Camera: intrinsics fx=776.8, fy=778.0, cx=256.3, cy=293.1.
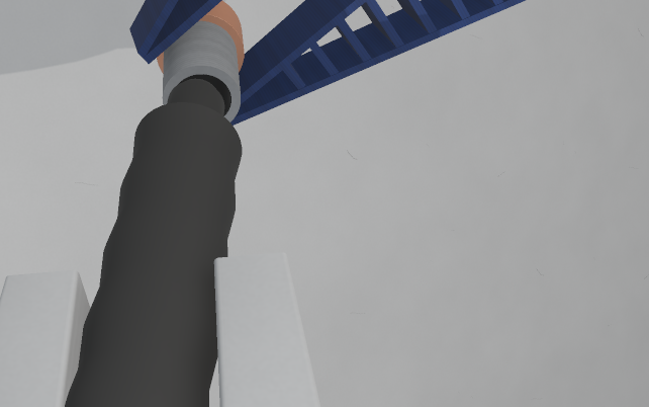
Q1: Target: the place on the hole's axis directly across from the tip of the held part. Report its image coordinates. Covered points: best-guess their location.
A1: (202, 109)

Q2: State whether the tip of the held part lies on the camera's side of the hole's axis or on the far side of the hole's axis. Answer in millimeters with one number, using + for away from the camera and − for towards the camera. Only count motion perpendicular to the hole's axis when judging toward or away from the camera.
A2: -2.6

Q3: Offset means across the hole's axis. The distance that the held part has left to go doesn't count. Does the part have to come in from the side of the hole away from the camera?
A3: No

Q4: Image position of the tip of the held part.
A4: (197, 97)

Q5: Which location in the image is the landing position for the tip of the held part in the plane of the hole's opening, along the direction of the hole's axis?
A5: (197, 88)

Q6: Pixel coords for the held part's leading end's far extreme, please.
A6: (198, 115)

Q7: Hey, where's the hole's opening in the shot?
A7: (201, 100)

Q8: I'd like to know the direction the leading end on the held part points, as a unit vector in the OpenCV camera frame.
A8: [0.06, -0.74, 0.67]

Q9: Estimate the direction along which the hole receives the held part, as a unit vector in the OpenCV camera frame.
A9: [-0.07, -0.74, 0.67]

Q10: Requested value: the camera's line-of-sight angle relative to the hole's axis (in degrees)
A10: 34°

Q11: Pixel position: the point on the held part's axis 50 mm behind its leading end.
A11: (158, 302)

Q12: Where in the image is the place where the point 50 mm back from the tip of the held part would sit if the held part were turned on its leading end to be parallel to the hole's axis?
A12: (203, 301)

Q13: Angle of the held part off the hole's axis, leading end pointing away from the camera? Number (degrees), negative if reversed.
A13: -1

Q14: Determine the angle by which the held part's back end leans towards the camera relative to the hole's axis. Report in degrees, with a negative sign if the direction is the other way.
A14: -1

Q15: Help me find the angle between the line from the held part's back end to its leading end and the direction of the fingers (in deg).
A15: 7°

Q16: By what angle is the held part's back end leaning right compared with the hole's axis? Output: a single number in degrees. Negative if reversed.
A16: -7

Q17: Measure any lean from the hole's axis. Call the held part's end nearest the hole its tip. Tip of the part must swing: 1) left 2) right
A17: 1

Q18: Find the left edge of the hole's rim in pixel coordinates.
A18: (173, 100)
